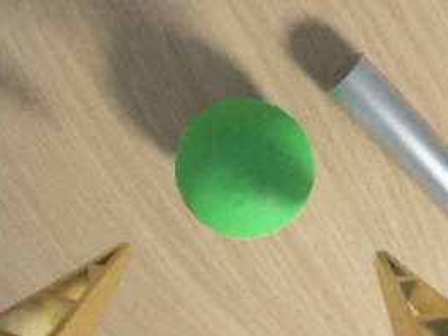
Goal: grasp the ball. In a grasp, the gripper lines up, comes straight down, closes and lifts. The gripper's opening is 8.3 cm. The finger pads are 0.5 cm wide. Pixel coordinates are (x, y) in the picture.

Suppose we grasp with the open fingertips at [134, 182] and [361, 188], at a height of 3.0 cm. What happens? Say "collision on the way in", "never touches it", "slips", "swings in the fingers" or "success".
success
